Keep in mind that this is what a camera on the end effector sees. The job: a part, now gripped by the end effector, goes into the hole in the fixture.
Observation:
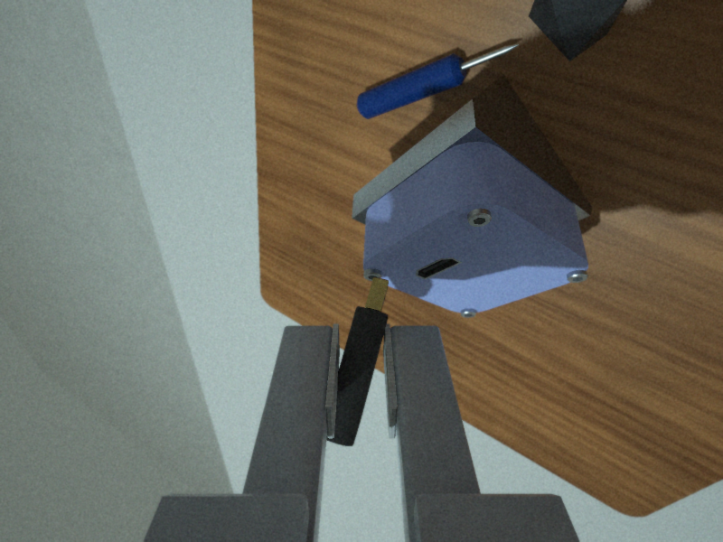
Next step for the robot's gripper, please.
Swing the part's rear end 15° to the right and 17° toward the viewer, pivoting on its tip. Roll it 37° clockwise, as seen from its rear end. Shift the part 16.5 mm to the right and 10.1 mm away from the viewer. Then guide it straight in.
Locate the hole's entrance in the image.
(435, 268)
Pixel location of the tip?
(381, 281)
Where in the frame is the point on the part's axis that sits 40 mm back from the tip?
(343, 420)
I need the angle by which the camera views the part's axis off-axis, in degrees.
82°
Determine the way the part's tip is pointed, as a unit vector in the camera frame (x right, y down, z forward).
[0.27, -0.95, 0.16]
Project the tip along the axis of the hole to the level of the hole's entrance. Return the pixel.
(381, 252)
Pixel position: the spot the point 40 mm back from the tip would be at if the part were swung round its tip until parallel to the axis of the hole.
(376, 427)
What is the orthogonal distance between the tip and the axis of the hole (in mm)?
19.4 mm
